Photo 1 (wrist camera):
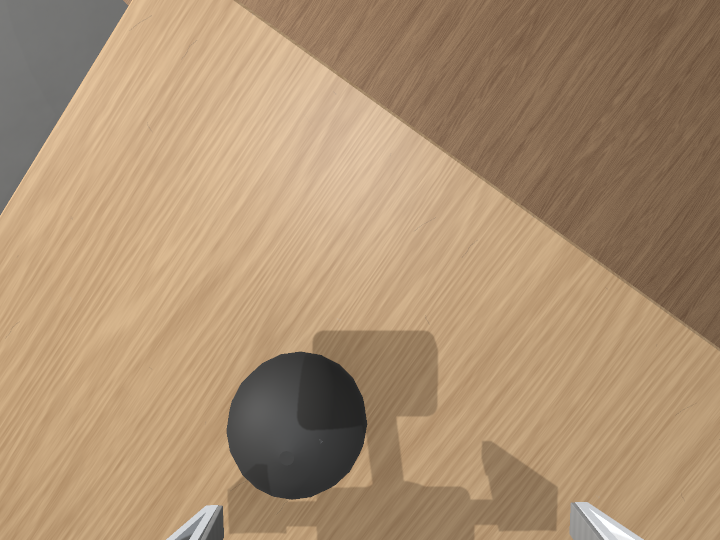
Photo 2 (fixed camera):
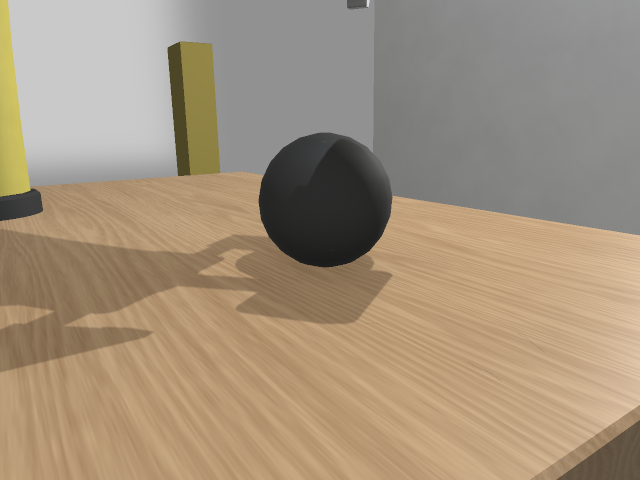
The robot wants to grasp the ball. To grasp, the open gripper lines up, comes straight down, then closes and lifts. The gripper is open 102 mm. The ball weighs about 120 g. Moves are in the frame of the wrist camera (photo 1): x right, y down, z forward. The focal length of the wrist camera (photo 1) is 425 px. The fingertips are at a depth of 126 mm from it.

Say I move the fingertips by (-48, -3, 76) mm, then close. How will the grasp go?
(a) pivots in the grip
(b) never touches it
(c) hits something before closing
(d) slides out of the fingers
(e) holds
d

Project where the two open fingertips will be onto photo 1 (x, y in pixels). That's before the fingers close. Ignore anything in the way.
(174, 420) and (389, 418)

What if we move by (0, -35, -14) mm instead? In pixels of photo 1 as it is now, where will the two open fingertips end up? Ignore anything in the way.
(206, 420) and (596, 416)

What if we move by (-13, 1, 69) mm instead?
(242, 434) and (465, 432)

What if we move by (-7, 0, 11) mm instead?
(213, 501) and (531, 498)
